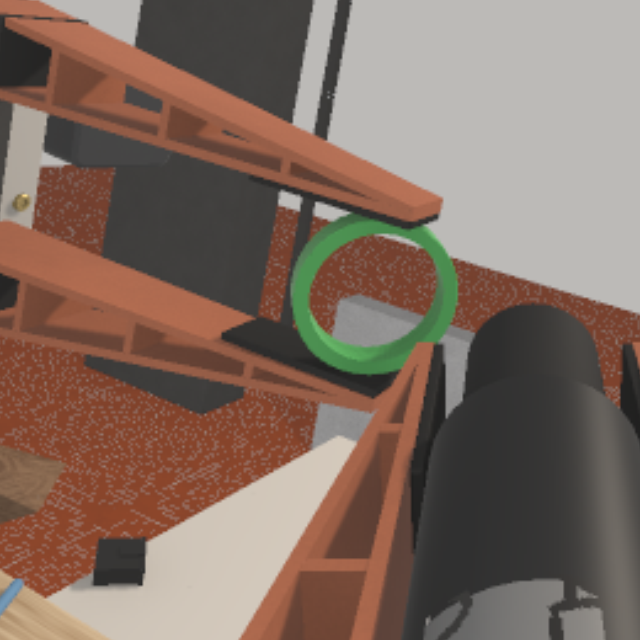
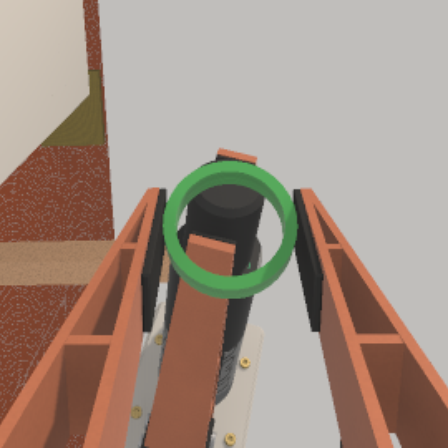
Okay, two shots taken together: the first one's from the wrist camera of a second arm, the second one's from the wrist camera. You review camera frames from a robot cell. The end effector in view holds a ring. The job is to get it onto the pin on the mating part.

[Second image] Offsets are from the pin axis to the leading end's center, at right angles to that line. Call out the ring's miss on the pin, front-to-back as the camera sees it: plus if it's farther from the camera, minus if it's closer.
-32.4 mm
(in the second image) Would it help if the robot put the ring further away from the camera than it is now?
Yes
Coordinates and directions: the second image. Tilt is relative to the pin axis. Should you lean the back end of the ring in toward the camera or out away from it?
away
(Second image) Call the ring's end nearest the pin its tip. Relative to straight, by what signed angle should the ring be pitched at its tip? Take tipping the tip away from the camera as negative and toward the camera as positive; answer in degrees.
+16°
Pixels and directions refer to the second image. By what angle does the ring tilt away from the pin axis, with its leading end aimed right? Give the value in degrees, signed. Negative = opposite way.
3
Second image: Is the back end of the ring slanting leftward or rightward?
It slants leftward.
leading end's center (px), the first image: (377, 298)
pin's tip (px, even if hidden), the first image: (532, 358)
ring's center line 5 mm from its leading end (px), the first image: (374, 290)
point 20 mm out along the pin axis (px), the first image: (530, 313)
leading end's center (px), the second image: (229, 232)
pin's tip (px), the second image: (228, 183)
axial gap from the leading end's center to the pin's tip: 16.4 mm
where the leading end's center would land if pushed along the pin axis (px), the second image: (222, 269)
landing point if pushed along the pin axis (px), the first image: (364, 334)
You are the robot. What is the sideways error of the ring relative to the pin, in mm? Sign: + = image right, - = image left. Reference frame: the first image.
-32.6 mm
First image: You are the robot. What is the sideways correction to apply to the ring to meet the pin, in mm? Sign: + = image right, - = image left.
+32.6 mm
